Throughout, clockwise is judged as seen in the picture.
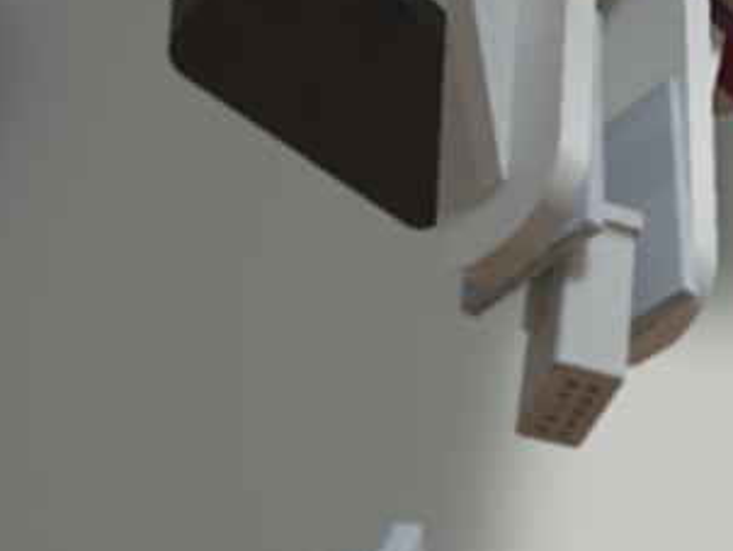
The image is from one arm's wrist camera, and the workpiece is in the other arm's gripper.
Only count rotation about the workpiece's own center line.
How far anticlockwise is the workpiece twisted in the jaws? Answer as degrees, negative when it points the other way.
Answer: 26.0
